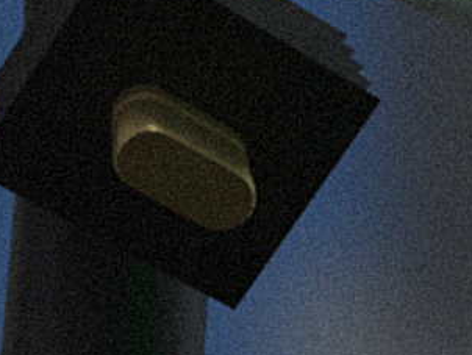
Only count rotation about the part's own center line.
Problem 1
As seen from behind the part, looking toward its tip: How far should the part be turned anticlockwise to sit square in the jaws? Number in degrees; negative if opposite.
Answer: -7
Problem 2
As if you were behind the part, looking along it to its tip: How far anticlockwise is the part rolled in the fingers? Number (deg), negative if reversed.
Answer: 7
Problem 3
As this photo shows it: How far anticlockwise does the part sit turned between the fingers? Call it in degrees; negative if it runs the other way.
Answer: -7
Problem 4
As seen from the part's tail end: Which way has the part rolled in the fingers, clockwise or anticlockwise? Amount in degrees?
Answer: 7° anticlockwise
